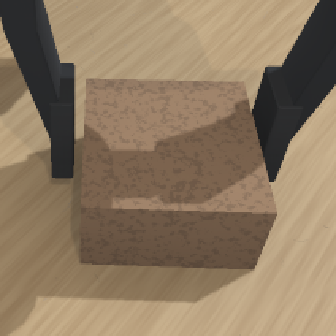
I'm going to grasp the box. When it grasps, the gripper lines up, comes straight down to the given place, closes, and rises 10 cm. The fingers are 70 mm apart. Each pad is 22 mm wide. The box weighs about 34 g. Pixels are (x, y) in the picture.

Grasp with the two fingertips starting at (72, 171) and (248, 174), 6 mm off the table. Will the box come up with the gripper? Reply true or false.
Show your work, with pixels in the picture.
Way in: clear.
The fingers overlap it by 25 mm from their tips.
Width at the pads: 62 mm
Once gripped, the pads press on it head-on.
Weight: about 34 g
Center of mass: (165, 168), 7 mm horizontally from the middle of where it's gripped
The pads can hold that.
Answer: true
